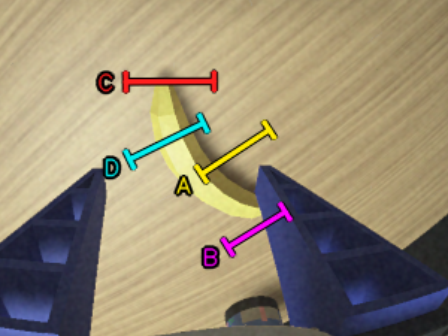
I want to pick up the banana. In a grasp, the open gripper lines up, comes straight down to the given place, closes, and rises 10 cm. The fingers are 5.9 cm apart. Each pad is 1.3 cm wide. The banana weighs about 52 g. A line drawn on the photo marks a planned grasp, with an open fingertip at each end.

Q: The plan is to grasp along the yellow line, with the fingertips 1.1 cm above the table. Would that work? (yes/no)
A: no
